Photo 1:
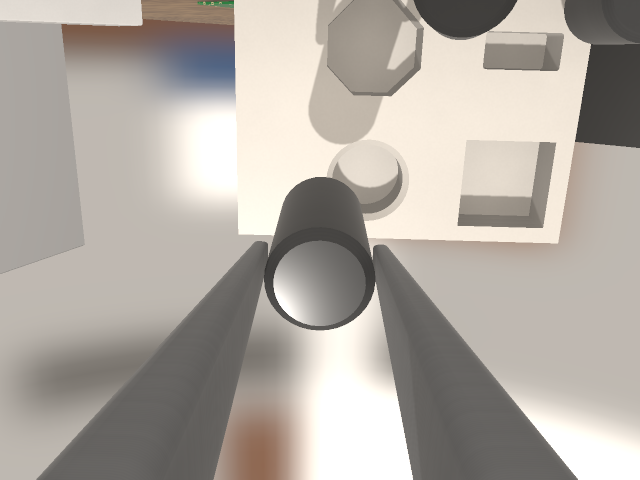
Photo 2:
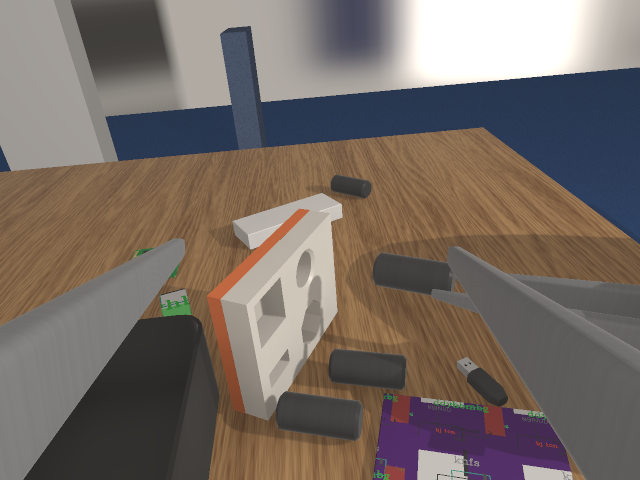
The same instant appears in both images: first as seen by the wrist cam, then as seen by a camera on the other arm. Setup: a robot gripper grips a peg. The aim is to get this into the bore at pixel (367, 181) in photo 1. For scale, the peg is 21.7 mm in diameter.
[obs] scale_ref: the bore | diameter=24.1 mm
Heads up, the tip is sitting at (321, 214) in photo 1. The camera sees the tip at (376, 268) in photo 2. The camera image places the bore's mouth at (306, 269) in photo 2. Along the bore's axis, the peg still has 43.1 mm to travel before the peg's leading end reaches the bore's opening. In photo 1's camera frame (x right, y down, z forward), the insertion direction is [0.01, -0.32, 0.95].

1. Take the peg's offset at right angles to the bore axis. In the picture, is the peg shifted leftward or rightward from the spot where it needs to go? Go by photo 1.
It's shifted leftward.
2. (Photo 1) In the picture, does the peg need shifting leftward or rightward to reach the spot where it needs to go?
It needs shifting rightward.
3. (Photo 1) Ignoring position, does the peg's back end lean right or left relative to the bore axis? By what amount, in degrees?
0°
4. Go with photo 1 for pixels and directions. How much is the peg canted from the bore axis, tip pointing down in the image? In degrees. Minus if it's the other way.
0
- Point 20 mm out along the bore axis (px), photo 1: (372, 195)
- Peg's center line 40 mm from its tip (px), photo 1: (319, 269)
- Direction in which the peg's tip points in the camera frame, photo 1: [0.01, -0.32, 0.95]
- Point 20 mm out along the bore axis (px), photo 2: (334, 275)
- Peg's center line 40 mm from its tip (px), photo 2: (440, 279)
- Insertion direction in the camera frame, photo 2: [-0.91, -0.14, 0.40]
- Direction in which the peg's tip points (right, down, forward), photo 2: [-0.91, -0.14, 0.40]
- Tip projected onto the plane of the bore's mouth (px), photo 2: (315, 258)
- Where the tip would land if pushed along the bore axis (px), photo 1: (322, 179)
